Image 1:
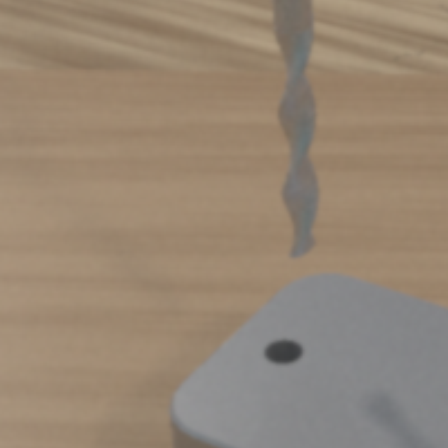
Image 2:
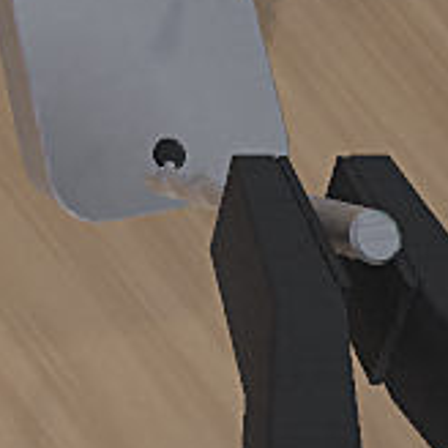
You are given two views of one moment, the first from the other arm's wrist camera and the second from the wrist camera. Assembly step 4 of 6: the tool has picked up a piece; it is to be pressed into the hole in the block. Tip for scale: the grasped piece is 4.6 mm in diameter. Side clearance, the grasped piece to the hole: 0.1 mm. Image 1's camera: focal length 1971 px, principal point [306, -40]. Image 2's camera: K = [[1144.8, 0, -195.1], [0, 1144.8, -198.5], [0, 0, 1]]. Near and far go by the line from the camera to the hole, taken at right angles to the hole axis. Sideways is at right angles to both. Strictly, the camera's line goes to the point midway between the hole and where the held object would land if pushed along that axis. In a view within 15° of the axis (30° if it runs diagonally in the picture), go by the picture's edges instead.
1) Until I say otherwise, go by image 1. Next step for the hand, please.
Swing the piece's tail end 3° away from the camera, pivoting on its leading end. Shift the piece 3 mm left and 5 mm toward the camera. Then slide it straight in.
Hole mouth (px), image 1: [283, 351]
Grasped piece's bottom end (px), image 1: [302, 248]
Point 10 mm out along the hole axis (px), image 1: [280, 285]
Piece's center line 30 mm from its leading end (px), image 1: [294, 41]
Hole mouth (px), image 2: [169, 154]
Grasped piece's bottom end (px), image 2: [156, 175]
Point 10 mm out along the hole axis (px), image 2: [192, 162]
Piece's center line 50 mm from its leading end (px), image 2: [332, 225]
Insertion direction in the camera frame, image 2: [-0.01, 0.19, 0.98]
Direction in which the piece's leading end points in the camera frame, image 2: [-0.04, 0.22, 0.97]
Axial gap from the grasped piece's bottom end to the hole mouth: 12 mm
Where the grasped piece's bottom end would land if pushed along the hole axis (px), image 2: [131, 164]
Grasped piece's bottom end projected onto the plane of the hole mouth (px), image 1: [306, 325]
